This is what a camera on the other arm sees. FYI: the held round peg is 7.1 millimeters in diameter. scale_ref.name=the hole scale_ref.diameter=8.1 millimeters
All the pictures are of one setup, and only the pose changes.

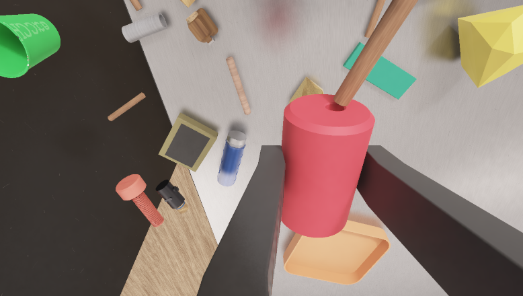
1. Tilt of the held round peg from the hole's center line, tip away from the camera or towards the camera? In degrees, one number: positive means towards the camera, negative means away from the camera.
-6.7
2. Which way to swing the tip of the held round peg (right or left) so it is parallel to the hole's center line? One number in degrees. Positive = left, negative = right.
-19.5
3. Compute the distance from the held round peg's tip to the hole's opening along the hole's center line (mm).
1.4 mm

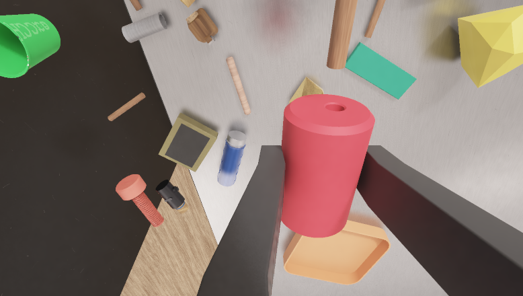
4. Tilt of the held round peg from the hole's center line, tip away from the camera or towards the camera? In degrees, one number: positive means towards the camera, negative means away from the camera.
-7.1
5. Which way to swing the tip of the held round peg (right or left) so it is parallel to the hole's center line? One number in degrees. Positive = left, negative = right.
0.1
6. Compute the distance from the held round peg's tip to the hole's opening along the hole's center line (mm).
17.2 mm

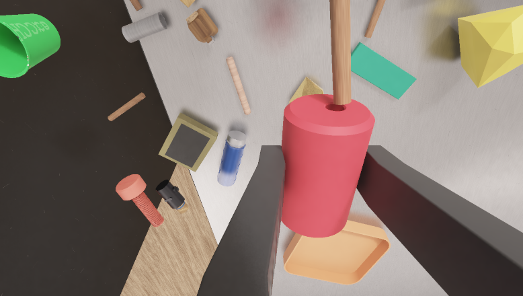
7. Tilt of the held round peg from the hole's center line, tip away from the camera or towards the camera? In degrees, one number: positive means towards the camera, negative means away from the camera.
5.0
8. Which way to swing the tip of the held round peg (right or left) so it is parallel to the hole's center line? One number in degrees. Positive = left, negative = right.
11.8
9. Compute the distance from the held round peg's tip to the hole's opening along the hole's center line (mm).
2.3 mm
